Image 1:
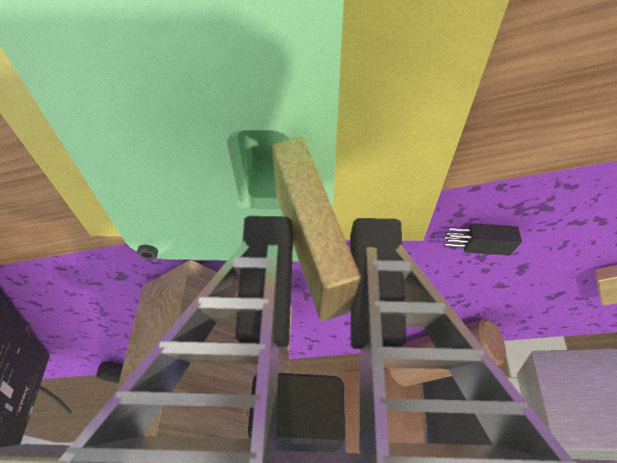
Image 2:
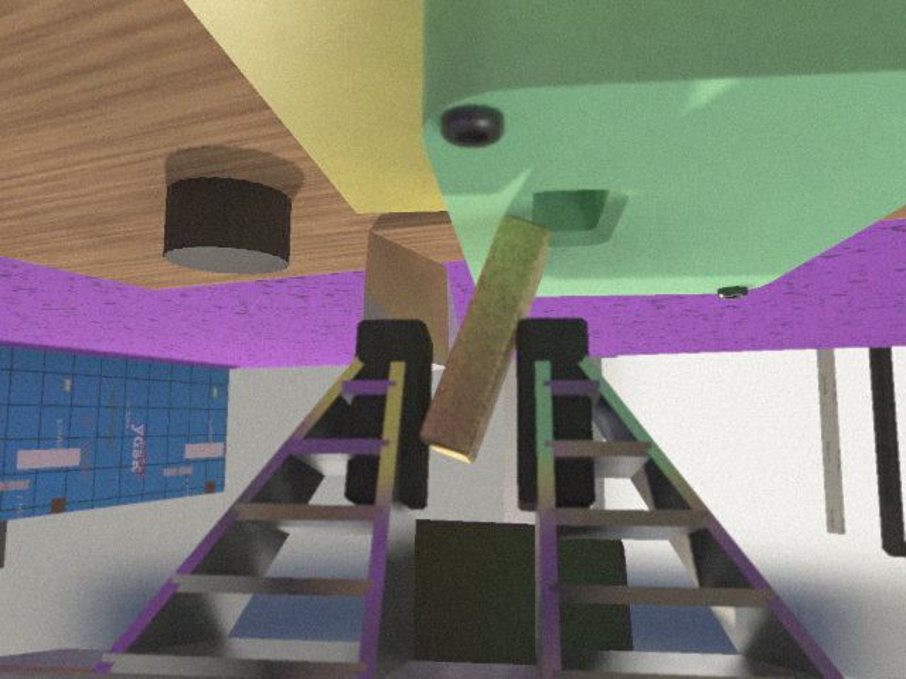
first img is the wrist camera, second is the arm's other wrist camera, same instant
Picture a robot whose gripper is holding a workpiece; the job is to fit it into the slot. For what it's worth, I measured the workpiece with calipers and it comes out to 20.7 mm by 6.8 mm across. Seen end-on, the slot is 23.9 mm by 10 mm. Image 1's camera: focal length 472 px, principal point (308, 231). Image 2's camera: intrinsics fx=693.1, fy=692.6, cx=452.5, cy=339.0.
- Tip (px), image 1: (288, 168)
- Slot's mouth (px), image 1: (263, 173)
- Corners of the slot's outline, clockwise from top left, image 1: (234, 136), (282, 137), (287, 204), (248, 204)
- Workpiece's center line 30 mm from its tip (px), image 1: (334, 290)
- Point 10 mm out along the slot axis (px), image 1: (260, 208)
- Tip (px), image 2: (525, 246)
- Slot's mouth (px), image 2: (568, 222)
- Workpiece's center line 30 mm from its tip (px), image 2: (454, 436)
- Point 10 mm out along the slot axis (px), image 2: (569, 291)
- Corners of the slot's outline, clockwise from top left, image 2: (533, 196), (614, 194), (595, 242), (532, 244)
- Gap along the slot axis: 2.2 mm
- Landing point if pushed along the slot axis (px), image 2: (524, 232)
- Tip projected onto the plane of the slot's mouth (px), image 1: (289, 160)
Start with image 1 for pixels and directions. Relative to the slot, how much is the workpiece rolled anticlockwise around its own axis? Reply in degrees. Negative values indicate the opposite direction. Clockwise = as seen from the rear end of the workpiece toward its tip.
-1
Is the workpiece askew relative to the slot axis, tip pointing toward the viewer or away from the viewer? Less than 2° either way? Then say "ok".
Toward
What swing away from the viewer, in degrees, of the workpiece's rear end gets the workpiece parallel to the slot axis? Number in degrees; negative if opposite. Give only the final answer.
-4
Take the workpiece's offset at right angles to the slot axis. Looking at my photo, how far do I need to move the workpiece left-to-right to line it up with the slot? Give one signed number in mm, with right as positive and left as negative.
-5.5 mm
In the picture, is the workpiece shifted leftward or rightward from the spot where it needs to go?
It's shifted rightward.
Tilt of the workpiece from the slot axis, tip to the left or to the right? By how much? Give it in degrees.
Left, 20°
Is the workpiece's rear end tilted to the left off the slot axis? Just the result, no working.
No
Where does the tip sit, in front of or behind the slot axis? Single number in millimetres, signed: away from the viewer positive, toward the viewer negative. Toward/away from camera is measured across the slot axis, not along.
-5.3
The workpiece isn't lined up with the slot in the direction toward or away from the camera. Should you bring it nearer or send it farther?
Farther
